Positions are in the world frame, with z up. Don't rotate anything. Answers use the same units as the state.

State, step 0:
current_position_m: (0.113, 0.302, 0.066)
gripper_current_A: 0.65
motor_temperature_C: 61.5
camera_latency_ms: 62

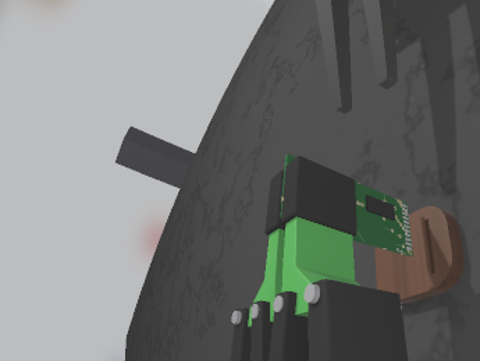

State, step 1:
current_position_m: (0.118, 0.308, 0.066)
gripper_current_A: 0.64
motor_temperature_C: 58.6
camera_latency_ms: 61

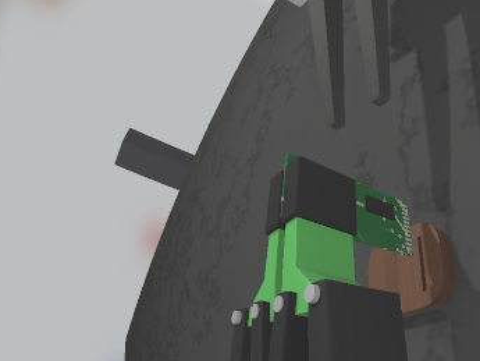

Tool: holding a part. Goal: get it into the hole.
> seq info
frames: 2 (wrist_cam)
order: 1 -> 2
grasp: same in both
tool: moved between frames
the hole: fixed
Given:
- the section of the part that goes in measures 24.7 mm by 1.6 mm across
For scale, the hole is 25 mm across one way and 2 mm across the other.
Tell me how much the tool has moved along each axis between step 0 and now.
(0.005, 0.006, 0.000)
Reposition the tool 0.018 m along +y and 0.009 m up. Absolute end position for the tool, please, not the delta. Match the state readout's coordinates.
(0.118, 0.326, 0.075)
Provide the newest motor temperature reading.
58.6 C
